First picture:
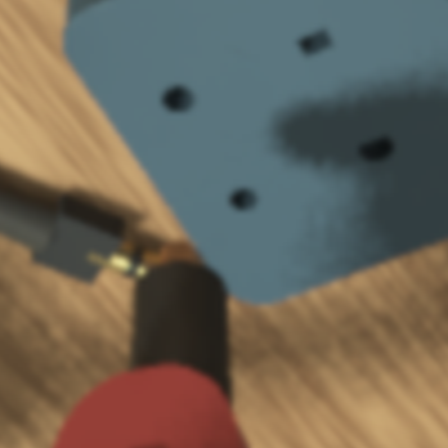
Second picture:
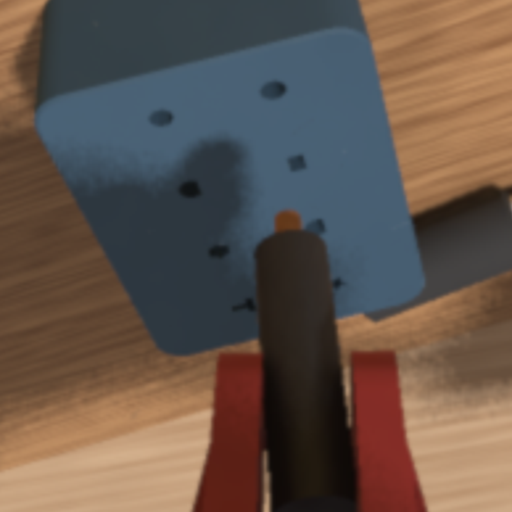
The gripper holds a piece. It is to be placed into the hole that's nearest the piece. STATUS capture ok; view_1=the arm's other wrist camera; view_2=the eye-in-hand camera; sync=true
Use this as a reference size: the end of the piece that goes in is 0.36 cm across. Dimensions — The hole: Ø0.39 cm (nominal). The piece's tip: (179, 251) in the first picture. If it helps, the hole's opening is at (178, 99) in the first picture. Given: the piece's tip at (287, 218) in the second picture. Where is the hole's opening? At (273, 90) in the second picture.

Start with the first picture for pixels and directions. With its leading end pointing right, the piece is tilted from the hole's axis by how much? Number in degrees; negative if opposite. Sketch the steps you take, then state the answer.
Leading end at (179, 251)
10 mm back along its center line: (180, 333)
If it were straight, that would be at (180, 329)
The difference has a component of 0.3 px right
At about 10.65 px/mm, that's 0.3 / 10.65 = 0.0 mm
Its rear end leans asin(0.0 / 10) = 0° that way
=> 0
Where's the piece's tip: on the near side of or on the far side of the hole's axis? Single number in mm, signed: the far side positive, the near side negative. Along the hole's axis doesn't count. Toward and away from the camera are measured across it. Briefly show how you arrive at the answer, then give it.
The first picture: leading end at (179, 251), hole at (178, 99)
The second picture: leading end at (287, 218), hole at (273, 90)
Let g be the gap along the axis, d the offset away from the first picture's camera, and s the offset to the right in the first picture
s ≈ -0.1 mm
In the first picture it looks 15.0 mm out along the axis: 0.62 g + 0.78 d = 15.0
In the second picture it looks 16.4 mm out along the axis: 0.73 g - 0.25 d + 0.64 s = 16.4
Solving: g = 22.9 mm, d = 1.0 mm
=> 1.0
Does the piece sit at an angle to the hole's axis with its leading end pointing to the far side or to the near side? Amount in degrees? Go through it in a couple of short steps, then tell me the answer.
If it were straight, the piece would be seen about 45° from end-on
It's seen about 48° from end-on
Its rear end leans 48 - 45 = 3° to the far side, so its leading end points to the near side
=> 3° to the near side
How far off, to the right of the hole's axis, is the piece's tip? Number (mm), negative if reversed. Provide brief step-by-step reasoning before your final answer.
Leading end at (179, 251), hole at (178, 99)
Gap along the axis ≈ 22.9 mm
Pushed straight in, it lands at (178, 106)
Its miss has a component of 0.6 px left
Scale that way ≈ 8.69 px/mm
Offset = 0.6 / 8.69 = 0.1 mm
=> -0.1
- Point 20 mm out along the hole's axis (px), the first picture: (179, 223)
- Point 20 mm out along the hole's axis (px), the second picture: (291, 200)
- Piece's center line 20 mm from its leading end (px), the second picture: (301, 362)
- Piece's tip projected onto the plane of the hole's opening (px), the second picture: (266, 89)
